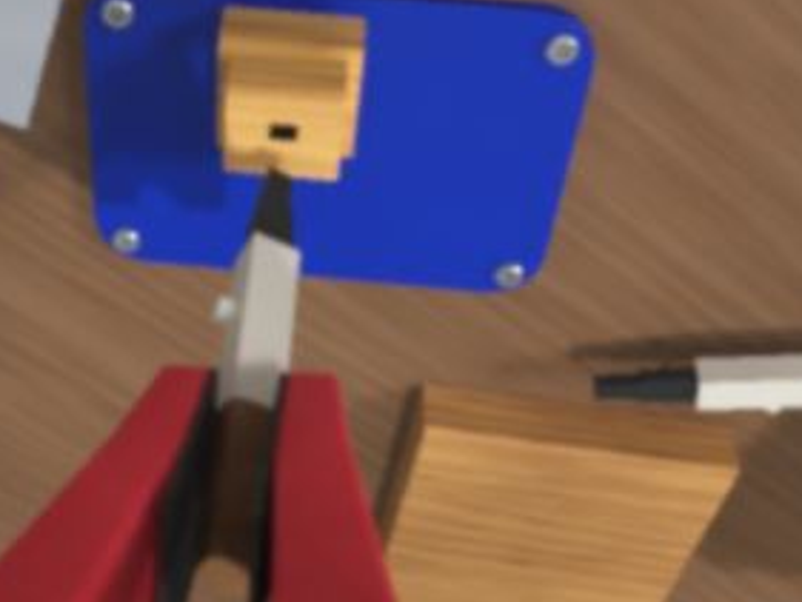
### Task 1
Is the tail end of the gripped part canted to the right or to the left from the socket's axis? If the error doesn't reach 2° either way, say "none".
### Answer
none
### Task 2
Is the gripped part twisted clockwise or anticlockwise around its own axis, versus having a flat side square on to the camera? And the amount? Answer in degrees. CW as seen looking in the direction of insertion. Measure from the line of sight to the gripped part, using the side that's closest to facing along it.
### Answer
Hard to tell from this view: probably between 49° clockwise and 17° clockwise. A closer look or another angle would help.
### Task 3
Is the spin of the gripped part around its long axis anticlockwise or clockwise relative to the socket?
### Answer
Clockwise
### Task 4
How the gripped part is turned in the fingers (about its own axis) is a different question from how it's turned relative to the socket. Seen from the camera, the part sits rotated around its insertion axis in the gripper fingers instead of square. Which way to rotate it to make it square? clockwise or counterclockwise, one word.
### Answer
counterclockwise
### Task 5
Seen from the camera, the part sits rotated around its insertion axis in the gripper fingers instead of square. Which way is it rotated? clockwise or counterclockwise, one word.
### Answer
clockwise
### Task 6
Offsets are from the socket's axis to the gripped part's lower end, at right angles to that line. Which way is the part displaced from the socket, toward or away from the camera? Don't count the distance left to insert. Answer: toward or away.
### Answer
away
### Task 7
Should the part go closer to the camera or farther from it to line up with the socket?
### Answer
Closer
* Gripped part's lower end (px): [277, 176]
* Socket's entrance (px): [283, 132]
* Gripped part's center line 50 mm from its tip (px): [244, 444]
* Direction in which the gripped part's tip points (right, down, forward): [0.09, -0.69, 0.71]
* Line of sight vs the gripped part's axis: 39°
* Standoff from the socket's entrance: 5.9 mm
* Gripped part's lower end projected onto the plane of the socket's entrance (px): [280, 151]
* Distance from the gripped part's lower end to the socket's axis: 3.5 mm
